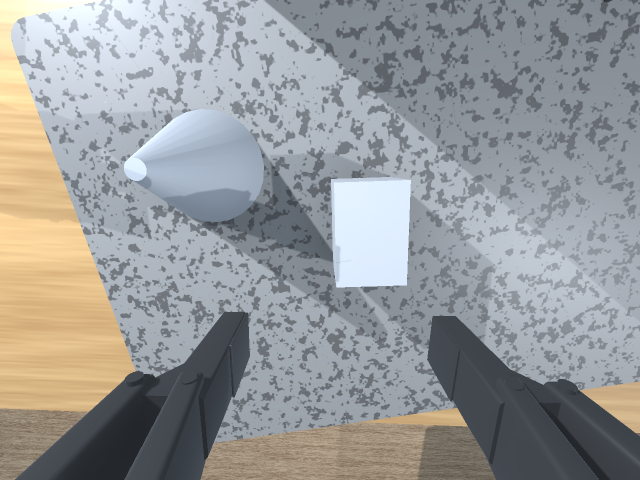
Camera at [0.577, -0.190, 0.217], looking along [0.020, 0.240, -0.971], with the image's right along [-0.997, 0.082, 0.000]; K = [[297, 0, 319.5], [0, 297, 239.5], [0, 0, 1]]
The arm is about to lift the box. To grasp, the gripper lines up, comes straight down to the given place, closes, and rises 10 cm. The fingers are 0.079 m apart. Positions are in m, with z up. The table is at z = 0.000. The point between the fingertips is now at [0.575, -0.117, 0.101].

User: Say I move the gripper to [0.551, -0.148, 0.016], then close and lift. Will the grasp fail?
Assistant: No
